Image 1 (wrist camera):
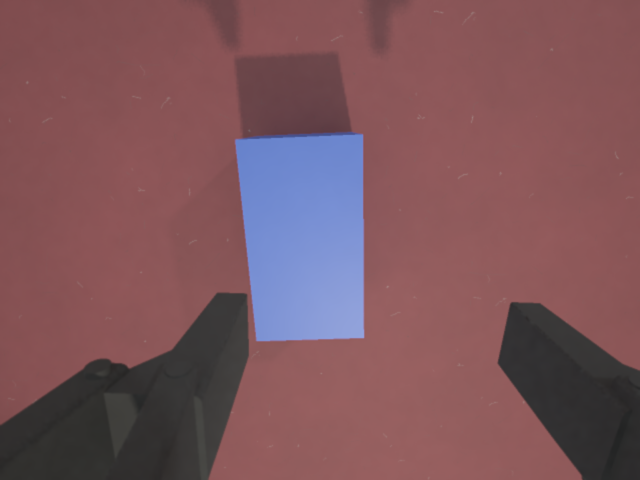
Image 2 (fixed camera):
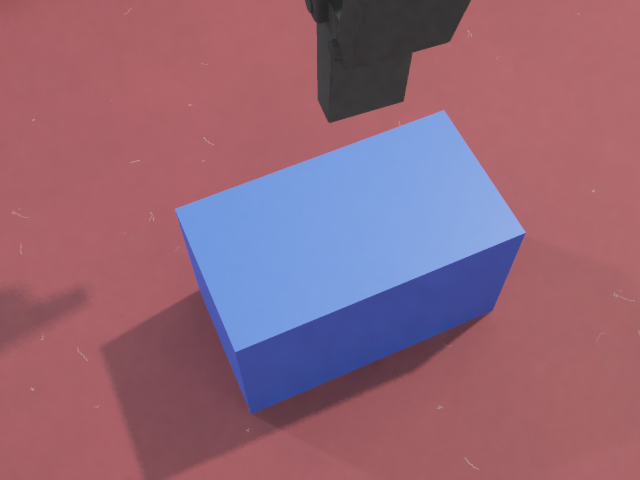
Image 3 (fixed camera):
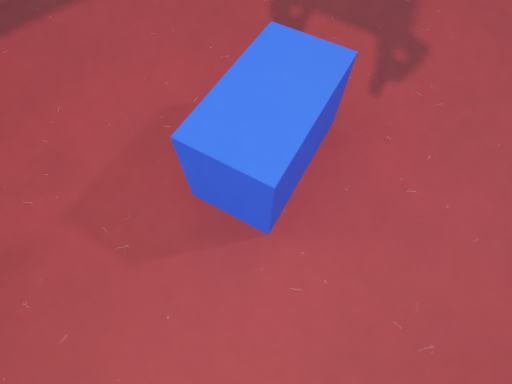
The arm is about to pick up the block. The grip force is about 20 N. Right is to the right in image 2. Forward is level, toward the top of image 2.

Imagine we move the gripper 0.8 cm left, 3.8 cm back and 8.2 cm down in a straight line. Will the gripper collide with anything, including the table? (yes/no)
no
